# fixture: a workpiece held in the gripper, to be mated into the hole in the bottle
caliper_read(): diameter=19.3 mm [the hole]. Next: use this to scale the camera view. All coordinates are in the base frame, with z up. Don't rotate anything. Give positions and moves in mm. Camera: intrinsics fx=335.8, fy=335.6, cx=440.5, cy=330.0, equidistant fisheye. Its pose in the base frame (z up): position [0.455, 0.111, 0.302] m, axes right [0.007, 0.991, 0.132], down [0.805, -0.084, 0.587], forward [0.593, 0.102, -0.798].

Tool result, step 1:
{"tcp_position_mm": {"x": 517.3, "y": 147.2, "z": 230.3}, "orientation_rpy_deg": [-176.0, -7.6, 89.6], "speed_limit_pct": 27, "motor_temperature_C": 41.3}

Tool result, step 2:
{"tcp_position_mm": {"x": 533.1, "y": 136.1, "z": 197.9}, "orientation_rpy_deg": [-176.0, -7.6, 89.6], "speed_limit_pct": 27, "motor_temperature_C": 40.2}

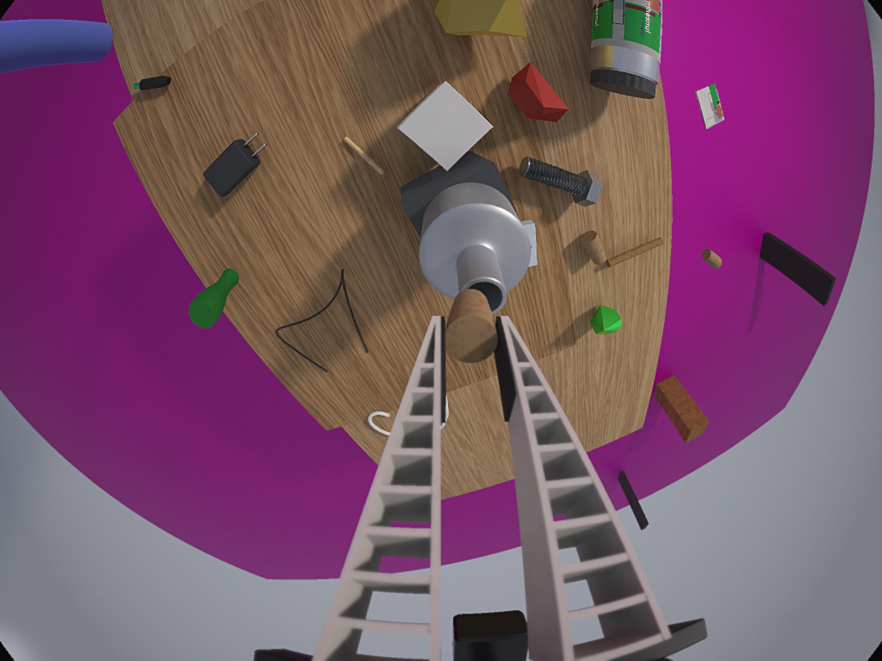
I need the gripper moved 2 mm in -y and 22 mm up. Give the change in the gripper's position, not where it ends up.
{"x": 0.0, "y": -2.0, "z": 22.0}

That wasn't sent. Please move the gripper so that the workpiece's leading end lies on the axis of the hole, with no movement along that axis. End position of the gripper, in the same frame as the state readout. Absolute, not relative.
{"x": 535.3, "y": 143.0, "z": 198.7}

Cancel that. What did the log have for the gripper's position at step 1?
{"x": 517.3, "y": 147.2, "z": 230.3}
